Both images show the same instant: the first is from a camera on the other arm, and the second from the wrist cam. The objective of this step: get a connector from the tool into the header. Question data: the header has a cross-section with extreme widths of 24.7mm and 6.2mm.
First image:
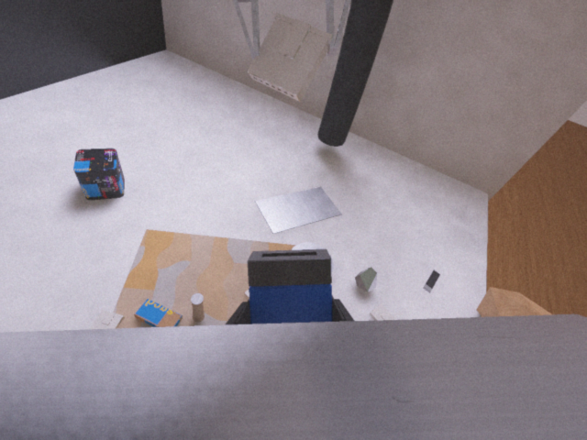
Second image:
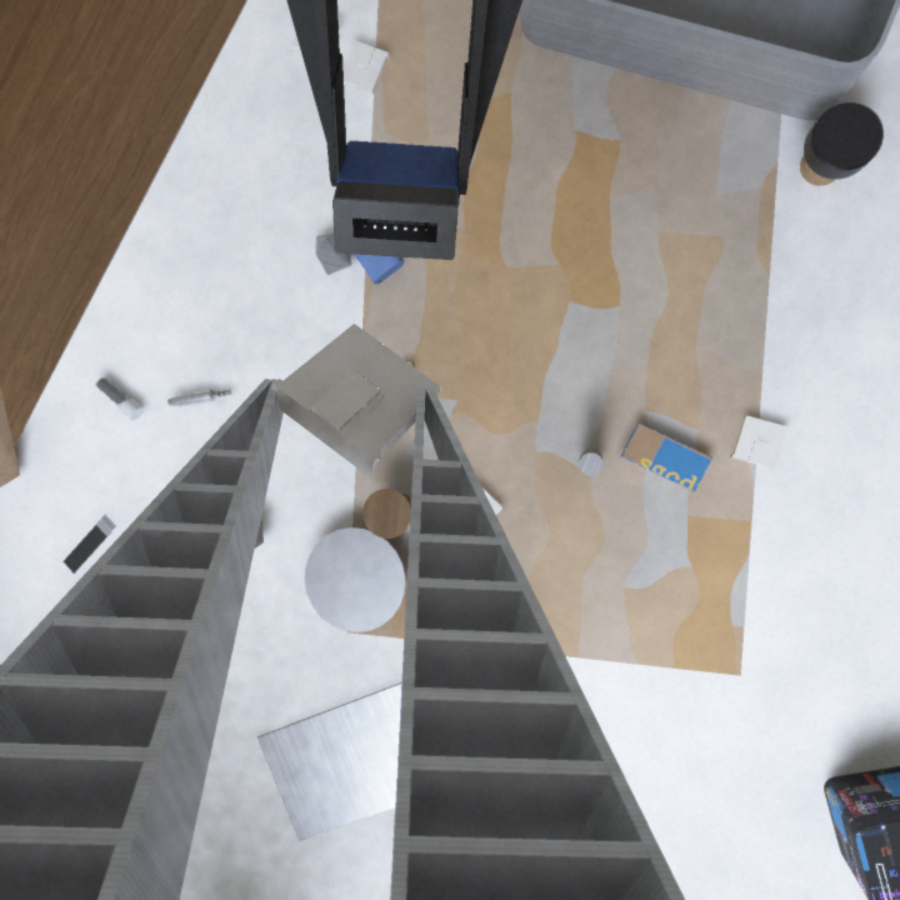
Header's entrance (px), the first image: (289, 254)
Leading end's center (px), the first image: (273, 86)
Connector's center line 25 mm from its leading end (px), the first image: (304, 30)
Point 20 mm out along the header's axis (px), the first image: (287, 210)
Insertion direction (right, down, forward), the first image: [0.04, 0.99, 0.12]
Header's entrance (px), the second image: (395, 230)
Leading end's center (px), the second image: (395, 362)
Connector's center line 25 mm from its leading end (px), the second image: (323, 427)
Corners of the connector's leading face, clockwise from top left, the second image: (355, 322), (442, 386), (435, 401), (350, 339)
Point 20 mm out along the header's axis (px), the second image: (391, 265)
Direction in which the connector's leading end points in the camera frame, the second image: [0.53, -0.59, 0.61]
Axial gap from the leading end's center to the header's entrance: 70.7 mm
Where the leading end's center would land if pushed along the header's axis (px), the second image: (408, 214)
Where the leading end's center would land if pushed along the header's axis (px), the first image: (280, 257)
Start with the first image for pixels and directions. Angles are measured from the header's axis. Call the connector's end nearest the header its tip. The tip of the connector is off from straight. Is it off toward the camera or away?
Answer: toward
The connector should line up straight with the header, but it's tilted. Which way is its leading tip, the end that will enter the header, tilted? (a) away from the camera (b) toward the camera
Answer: b
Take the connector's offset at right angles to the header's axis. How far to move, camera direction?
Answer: 5.1 mm away from the camera.
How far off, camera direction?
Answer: 5.1 mm too close to the camera.
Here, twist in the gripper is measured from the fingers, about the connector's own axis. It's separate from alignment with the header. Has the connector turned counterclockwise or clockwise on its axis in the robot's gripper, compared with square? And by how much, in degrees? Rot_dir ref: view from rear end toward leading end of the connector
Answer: Clockwise, 15 degrees
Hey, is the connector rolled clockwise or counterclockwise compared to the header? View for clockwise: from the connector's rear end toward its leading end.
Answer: Clockwise
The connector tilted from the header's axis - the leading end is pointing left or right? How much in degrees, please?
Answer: Left, 32 degrees
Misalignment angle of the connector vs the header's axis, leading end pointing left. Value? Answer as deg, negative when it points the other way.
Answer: 32
